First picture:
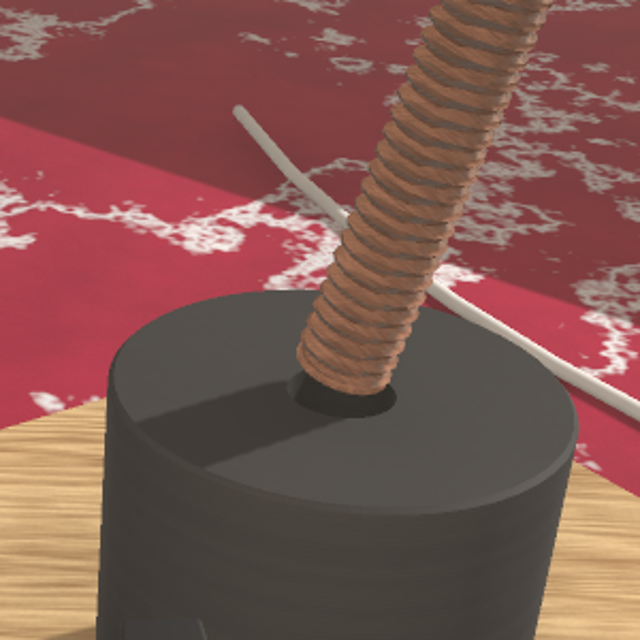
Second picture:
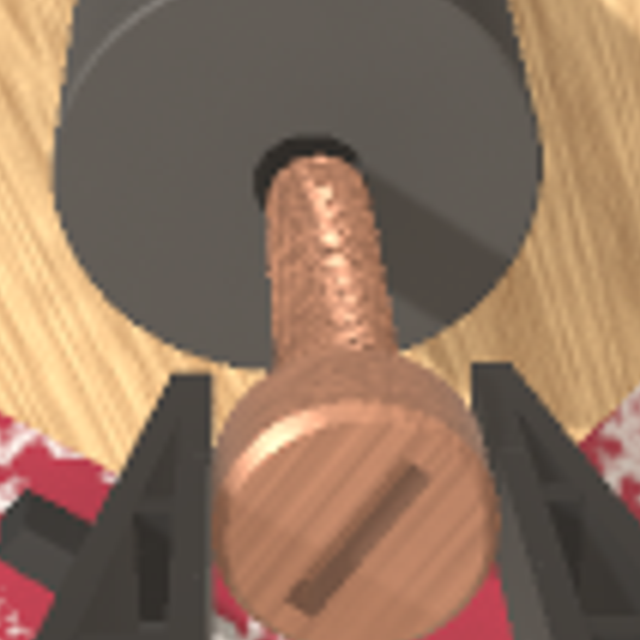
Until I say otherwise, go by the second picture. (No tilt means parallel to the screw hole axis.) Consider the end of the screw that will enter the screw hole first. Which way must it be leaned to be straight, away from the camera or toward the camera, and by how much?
Toward the camera, 14°
